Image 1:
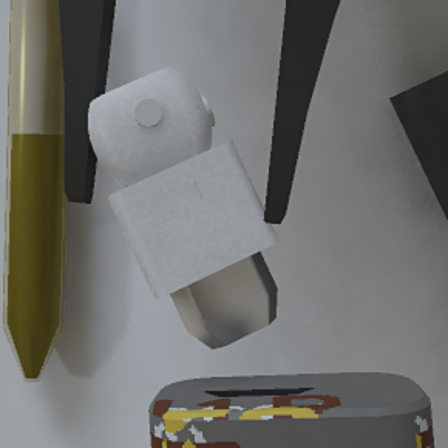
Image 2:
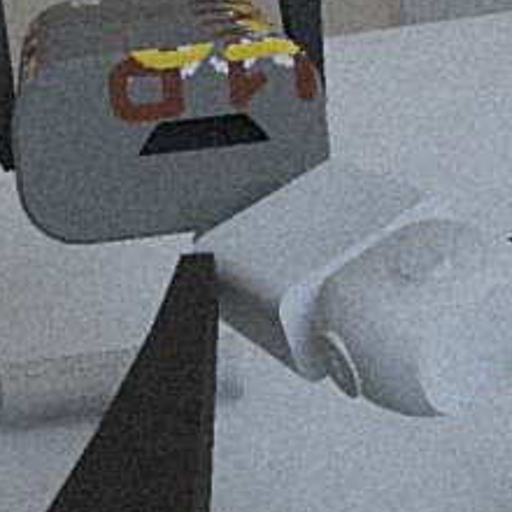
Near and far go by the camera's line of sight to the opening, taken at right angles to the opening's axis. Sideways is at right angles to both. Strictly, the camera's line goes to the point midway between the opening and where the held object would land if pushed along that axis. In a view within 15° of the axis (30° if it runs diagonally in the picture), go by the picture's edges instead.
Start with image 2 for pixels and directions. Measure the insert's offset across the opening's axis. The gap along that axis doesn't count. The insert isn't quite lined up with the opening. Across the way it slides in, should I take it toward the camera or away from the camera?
toward
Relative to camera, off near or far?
Far
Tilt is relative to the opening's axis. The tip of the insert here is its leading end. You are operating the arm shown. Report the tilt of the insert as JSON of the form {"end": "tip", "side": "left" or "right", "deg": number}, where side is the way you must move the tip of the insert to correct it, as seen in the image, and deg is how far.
{"end": "tip", "side": "right", "deg": 20}
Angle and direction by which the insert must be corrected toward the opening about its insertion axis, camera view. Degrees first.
15° clockwise
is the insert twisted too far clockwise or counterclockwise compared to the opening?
counterclockwise
